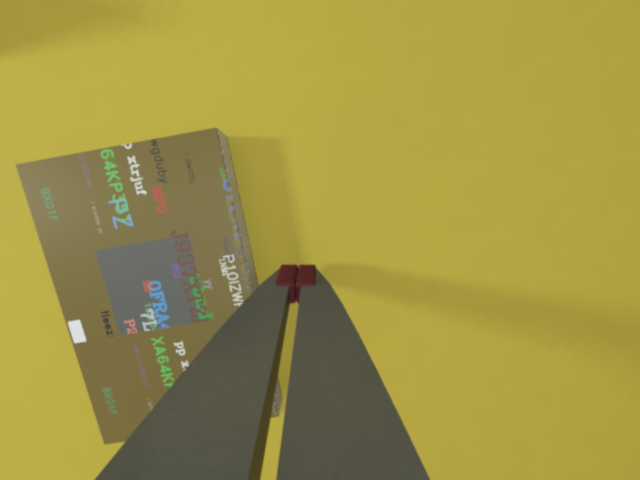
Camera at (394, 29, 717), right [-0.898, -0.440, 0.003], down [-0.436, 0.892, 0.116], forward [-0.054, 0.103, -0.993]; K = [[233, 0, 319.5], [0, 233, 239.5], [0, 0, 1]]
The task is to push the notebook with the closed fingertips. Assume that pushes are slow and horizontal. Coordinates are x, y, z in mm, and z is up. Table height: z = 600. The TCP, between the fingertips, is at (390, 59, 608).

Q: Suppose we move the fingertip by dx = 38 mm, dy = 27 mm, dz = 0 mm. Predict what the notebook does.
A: It slides along with almost no turn.
